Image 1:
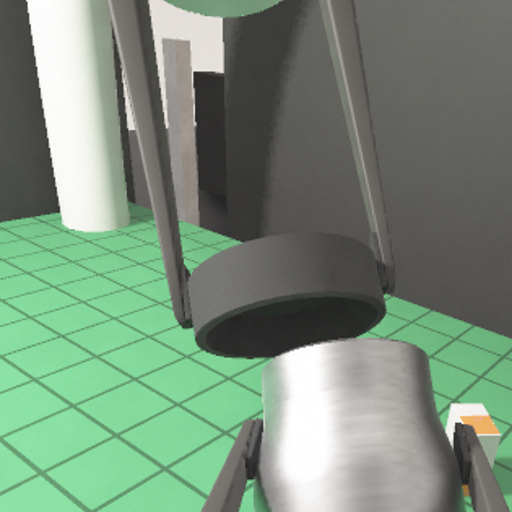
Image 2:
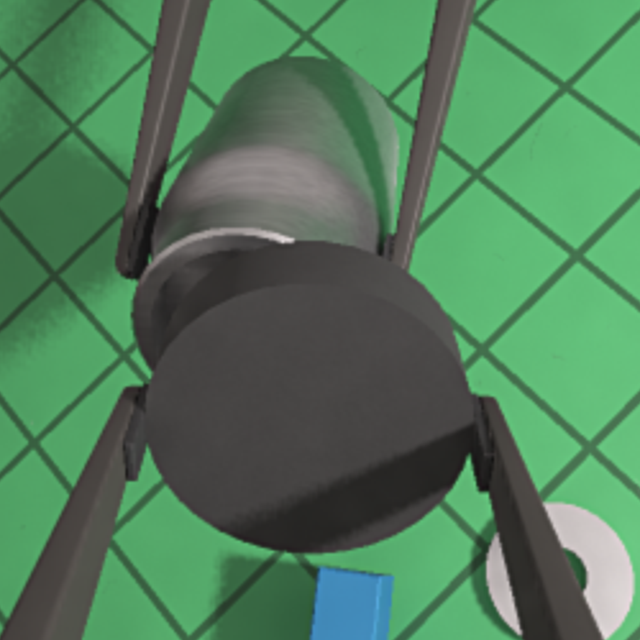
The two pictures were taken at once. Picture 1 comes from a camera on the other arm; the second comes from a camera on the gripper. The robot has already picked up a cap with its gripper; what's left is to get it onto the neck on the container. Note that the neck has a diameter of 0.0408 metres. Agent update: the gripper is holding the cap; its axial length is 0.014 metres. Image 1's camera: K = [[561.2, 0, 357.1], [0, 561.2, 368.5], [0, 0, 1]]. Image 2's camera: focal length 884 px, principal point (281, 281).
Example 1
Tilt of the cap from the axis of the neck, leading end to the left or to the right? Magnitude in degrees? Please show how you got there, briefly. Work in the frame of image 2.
Leading end at (309, 376)
10 mm back along its center line: (308, 413)
If it were straight, that would be at (301, 417)
The difference has a component of 5.4 px to the right
At about 6.73 px/mm, that's 5.4 / 6.73 = 0.8 mm
Its rear end leans asin(0.8 / 10) = 5° that way, so its leading end points to the left
Final answer: left, 5°

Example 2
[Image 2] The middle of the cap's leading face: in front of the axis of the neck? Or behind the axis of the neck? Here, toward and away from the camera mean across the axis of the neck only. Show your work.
Image 2: leading end at (309, 376), neck at (246, 336)
Image 1: leading end at (293, 330), neck at (345, 366)
Let g be the gap along the axis, d the offset away from image 2's camera, and s the offset to the right in image 2
s ≈ 11.6 mm
In image 2 it looks 3.2 mm out along the axis: 0.59 g + 0.81 d - 0.05 s = 3.2
In image 1 it looks 10.2 mm out along the axis: 0.95 g - 0.29 d - 0.05 s = 10.2
Solving: g = 10.4 mm, d = -2.9 mm
Final answer: in front

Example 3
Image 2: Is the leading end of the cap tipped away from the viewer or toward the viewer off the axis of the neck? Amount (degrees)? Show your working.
Leading end at (309, 376)
10 mm back along its center line: (308, 413)
If it were straight, that would be at (301, 417)
The difference has a component of 4.7 px toward the viewer
At about 5.21 px/mm, that's 4.7 / 5.21 = 0.9 mm
Its rear end leans asin(0.9 / 10) = 5° that way, so its leading end points away from the viewer
Final answer: away, 5°
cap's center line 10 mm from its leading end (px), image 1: (286, 293)
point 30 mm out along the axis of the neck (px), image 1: (334, 257)
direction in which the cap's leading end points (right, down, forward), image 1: [0.19, 0.96, -0.21]
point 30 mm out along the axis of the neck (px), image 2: (209, 455)
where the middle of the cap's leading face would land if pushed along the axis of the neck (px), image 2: (316, 339)
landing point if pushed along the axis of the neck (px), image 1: (296, 370)
